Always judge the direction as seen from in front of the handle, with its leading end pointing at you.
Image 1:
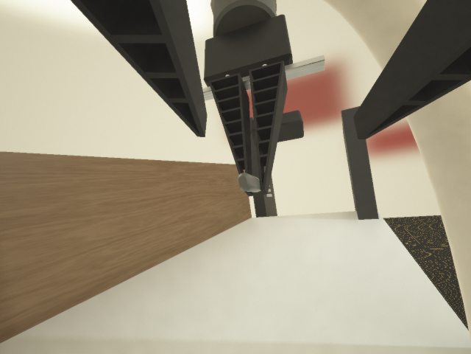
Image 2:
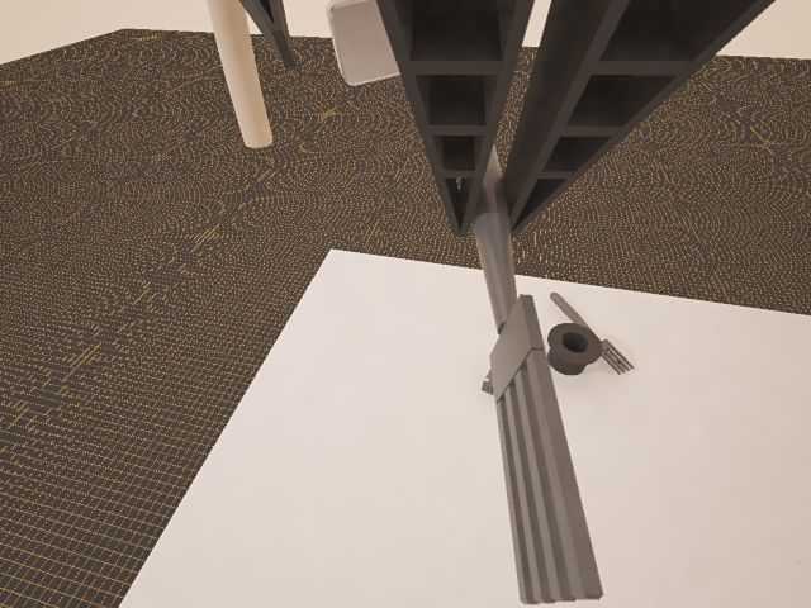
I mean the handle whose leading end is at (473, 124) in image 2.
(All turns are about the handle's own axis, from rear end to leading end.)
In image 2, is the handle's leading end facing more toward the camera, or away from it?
Away

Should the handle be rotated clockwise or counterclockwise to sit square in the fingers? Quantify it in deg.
Clockwise, 6°
